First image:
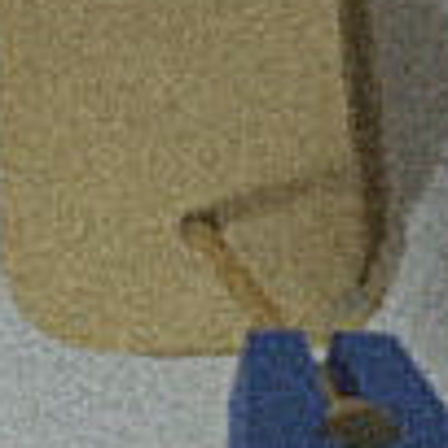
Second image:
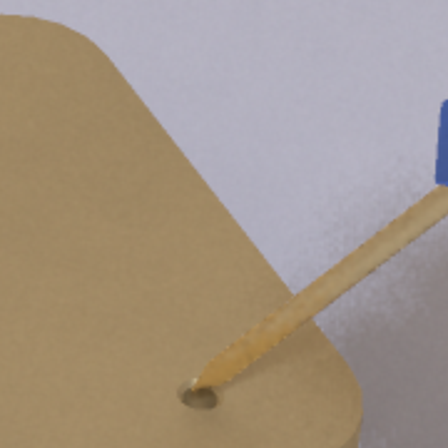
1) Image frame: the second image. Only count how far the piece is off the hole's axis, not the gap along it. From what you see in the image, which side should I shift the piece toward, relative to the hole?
The right

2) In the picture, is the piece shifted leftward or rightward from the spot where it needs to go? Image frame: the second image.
It's shifted leftward.

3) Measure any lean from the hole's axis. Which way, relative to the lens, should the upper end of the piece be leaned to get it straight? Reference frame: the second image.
Away from the lens

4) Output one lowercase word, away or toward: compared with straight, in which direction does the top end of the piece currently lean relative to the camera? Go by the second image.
toward

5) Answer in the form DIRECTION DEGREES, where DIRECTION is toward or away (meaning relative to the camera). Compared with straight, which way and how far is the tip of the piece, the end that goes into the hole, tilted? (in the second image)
away 10

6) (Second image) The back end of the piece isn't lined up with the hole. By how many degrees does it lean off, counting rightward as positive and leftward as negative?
+33°

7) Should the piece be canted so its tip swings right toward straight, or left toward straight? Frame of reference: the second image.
Right
